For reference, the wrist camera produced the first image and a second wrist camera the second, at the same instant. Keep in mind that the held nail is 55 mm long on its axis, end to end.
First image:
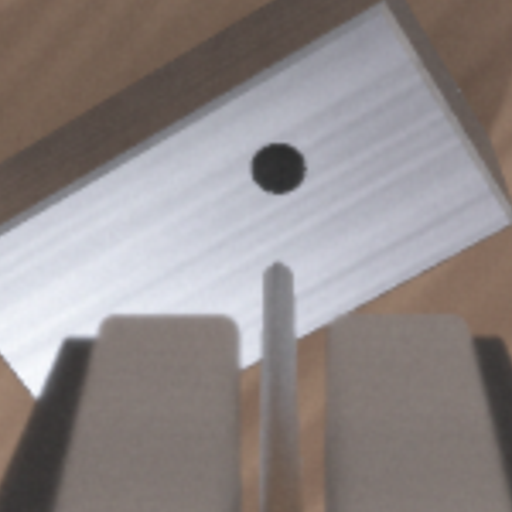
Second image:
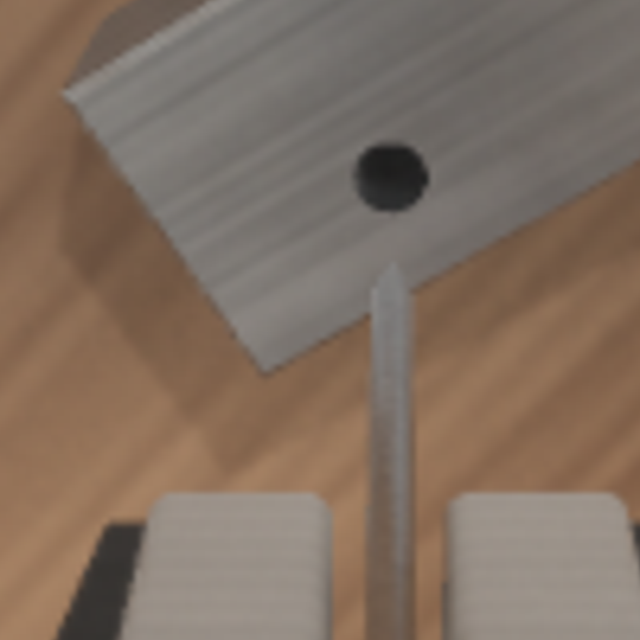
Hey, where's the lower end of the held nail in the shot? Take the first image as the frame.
(278,262)
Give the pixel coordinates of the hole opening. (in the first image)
(278,168)
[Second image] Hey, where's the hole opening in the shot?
(390,177)
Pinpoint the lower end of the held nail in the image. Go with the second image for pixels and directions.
(391,266)
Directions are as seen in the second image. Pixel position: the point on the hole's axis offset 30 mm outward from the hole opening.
(392,374)
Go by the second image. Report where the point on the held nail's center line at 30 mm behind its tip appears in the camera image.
(390,605)
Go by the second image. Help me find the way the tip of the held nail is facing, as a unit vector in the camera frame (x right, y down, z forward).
[0.01, -0.48, 0.88]
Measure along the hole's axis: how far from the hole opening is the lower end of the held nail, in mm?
16.8 mm
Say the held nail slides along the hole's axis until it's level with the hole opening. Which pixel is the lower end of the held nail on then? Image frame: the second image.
(390,170)
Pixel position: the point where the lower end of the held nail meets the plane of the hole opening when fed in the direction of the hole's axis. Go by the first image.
(278,174)
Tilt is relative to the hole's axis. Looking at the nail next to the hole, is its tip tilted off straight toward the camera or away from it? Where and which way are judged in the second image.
Its tip is tilted off toward the camera.
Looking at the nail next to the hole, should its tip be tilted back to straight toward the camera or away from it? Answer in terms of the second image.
Its tip should be tilted back away from the camera.
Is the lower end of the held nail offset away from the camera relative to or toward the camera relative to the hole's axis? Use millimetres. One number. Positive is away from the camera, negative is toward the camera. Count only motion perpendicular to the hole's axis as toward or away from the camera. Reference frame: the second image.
-0.5
